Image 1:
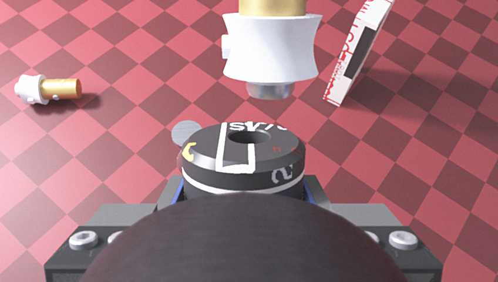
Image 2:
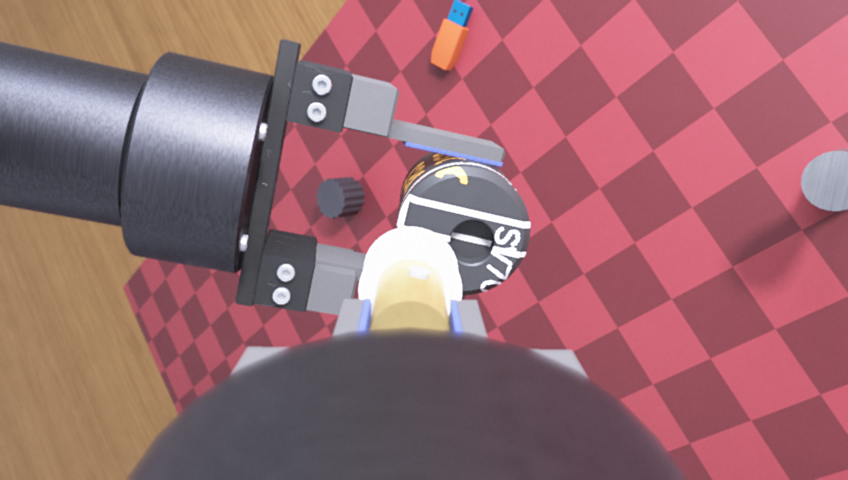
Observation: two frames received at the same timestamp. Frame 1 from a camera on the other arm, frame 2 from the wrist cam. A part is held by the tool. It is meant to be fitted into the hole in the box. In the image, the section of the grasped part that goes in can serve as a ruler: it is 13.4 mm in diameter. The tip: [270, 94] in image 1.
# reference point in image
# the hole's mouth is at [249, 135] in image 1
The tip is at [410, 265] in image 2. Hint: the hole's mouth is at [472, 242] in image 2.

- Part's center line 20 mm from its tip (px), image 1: [272, 18]
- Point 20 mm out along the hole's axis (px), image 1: [249, 77]
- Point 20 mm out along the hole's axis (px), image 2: [478, 262]
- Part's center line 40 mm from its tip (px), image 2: [410, 322]
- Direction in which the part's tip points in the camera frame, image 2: [0.00, -0.27, 0.96]
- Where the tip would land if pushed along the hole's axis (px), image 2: [410, 246]
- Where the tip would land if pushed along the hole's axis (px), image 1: [268, 157]
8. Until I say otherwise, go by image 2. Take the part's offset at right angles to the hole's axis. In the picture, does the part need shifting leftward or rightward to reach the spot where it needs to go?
It needs shifting rightward.
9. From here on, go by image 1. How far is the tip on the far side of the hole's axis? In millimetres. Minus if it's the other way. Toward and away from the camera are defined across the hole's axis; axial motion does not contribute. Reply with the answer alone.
-17.7
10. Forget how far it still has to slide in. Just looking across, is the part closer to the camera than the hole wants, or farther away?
closer
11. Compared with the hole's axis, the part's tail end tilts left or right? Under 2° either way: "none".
none
